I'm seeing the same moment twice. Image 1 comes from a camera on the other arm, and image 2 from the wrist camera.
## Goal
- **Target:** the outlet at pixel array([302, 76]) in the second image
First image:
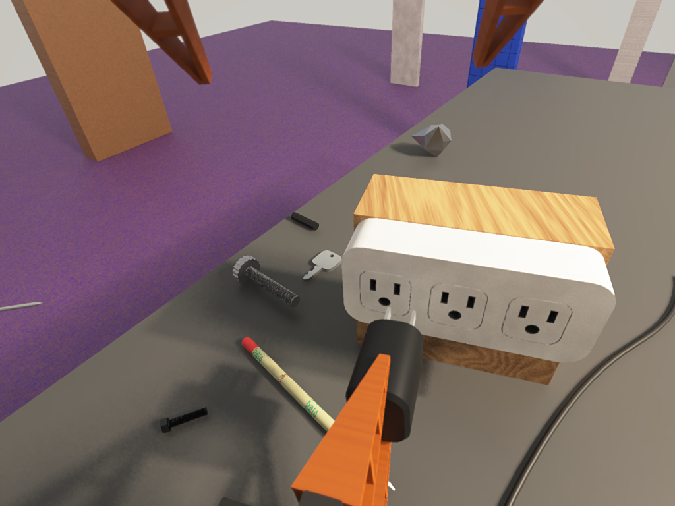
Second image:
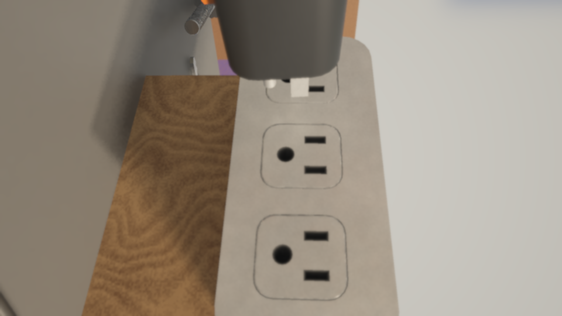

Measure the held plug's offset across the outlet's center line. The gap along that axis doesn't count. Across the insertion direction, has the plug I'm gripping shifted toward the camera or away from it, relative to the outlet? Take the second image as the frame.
It has shifted toward the camera.
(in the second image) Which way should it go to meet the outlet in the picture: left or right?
Right
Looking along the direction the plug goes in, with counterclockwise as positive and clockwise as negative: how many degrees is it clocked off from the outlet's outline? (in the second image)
4°
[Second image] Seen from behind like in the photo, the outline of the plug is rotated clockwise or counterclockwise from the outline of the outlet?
counterclockwise
